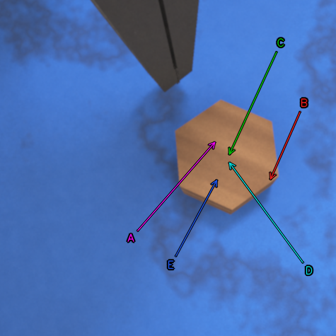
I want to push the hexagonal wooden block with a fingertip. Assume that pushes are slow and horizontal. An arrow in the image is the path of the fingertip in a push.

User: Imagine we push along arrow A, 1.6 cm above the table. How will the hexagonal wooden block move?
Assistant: It slides, and turns clockwise by about 25° (seen from above).
